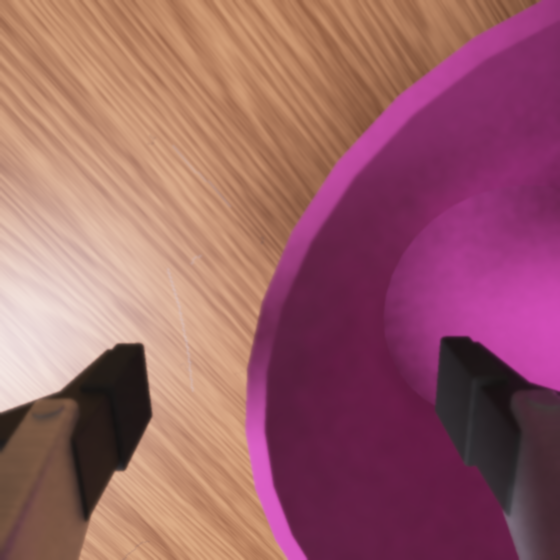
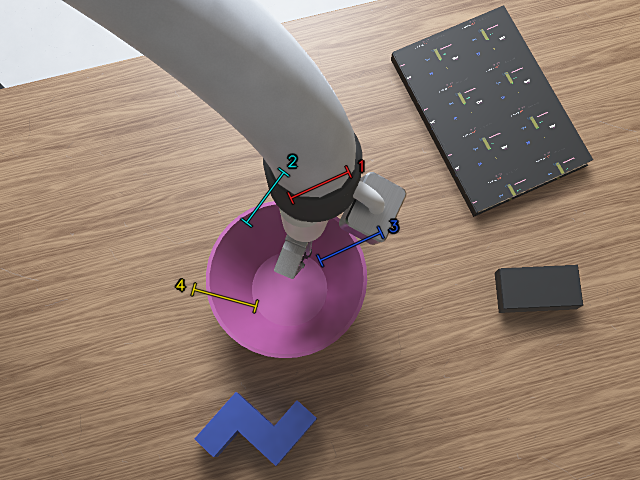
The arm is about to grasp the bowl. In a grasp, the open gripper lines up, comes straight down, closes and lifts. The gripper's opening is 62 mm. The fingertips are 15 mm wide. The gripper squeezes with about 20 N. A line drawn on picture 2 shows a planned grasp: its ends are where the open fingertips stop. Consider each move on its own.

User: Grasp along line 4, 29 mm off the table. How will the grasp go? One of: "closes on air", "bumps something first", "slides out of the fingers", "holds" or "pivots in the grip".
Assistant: pivots in the grip

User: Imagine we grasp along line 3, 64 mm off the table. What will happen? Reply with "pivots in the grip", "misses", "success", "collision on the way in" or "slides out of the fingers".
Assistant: misses
